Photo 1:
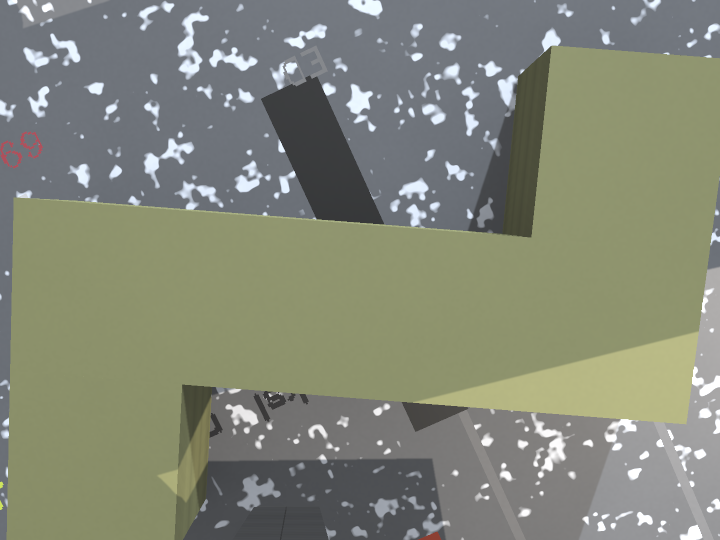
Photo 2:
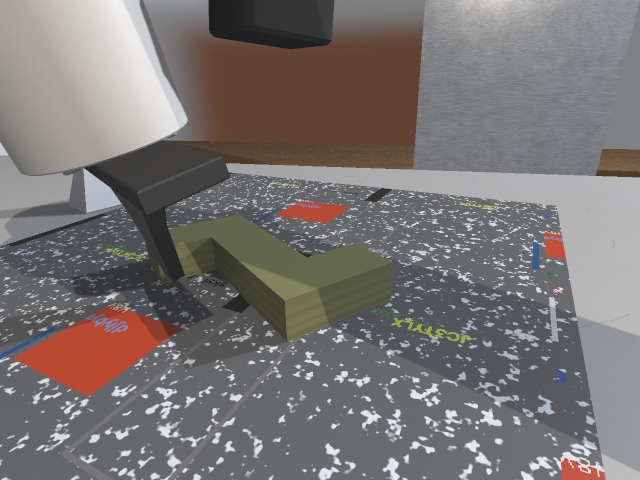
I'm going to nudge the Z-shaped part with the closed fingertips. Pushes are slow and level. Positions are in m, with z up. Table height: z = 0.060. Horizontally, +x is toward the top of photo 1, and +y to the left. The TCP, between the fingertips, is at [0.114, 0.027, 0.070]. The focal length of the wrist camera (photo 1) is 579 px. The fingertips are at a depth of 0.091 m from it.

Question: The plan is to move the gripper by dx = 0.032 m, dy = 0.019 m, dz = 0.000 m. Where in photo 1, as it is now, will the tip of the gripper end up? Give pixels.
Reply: [158, 319]

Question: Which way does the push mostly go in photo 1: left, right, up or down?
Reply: up

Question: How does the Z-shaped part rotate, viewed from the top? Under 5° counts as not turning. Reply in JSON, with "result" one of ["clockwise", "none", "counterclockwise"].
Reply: {"result": "clockwise"}
